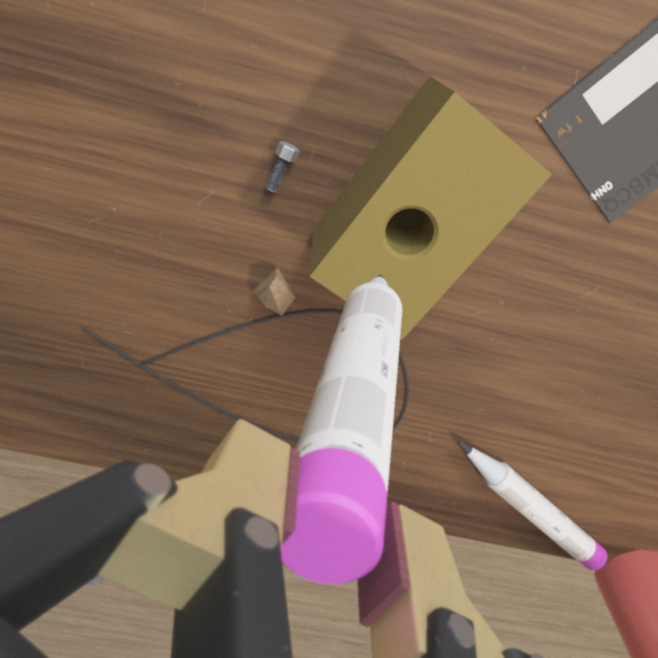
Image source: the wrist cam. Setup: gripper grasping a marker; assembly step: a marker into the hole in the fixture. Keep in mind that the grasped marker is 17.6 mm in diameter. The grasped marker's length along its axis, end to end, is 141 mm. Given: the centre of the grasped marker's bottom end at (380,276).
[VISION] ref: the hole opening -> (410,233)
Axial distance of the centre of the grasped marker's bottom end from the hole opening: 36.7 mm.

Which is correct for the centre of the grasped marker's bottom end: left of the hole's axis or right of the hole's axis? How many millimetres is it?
15 mm left
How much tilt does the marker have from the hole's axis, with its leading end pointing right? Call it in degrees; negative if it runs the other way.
5.9
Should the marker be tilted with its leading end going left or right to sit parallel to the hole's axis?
left
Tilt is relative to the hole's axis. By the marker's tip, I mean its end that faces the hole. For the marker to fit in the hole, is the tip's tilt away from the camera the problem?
Yes
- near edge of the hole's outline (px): (404,210)
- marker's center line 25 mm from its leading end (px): (375,298)
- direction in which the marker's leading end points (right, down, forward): [0.14, -0.37, 0.92]
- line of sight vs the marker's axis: 17.1°
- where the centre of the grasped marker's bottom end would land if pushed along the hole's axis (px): (373,242)
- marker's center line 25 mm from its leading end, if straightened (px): (385,306)
